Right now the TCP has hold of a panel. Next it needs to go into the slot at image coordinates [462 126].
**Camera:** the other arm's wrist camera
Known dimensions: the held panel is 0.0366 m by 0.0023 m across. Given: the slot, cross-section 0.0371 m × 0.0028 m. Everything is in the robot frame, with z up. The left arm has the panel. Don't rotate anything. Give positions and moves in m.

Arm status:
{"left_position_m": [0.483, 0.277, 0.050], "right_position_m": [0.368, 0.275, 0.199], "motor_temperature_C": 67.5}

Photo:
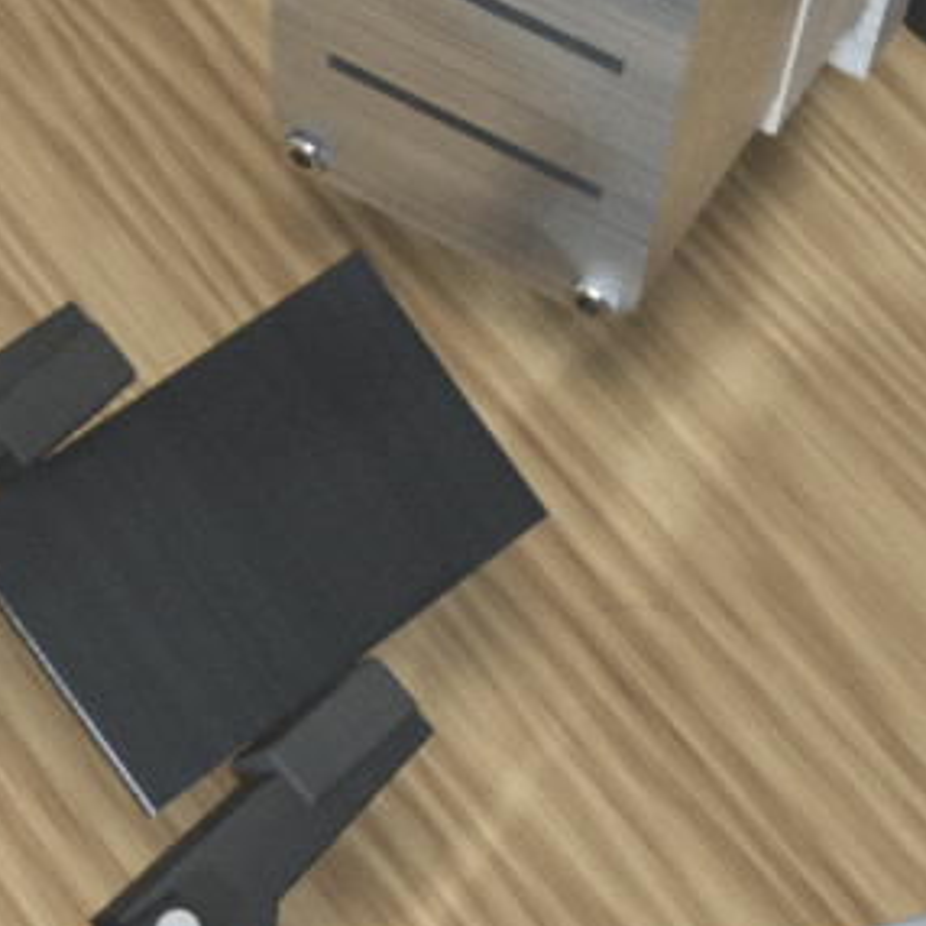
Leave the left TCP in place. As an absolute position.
[0.483, 0.277, 0.050]
